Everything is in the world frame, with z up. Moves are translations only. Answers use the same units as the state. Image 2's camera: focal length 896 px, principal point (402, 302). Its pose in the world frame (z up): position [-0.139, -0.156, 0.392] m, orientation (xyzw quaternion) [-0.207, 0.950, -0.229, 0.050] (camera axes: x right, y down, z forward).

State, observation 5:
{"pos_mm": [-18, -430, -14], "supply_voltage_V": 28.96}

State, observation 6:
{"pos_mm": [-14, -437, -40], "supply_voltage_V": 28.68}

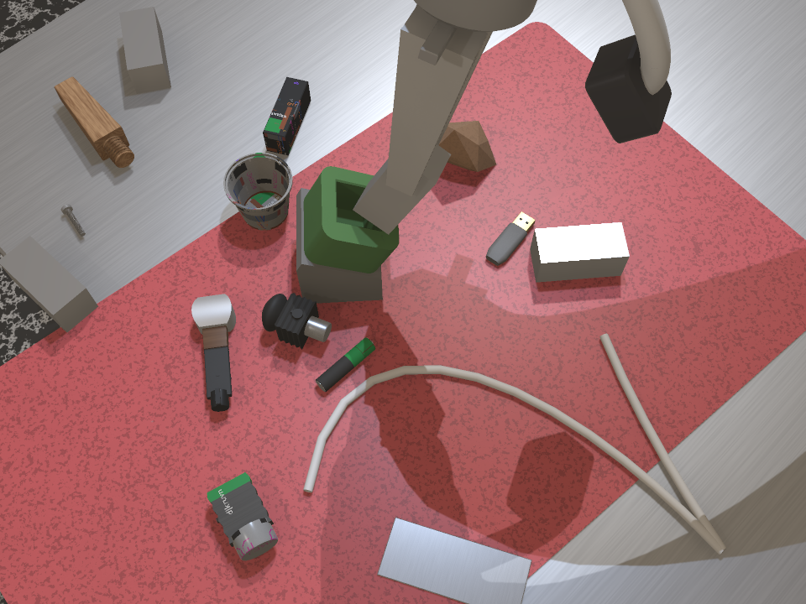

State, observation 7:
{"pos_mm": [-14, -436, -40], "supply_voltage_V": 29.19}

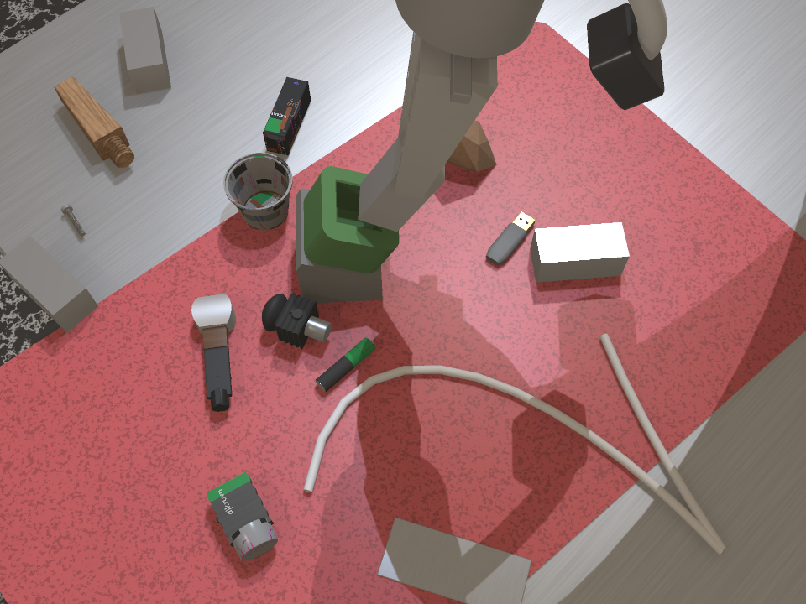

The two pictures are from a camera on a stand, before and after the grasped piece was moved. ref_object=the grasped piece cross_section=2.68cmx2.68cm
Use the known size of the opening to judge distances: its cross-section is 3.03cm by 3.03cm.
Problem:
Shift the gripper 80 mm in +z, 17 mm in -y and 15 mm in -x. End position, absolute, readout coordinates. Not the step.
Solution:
[-29, -453, 40]
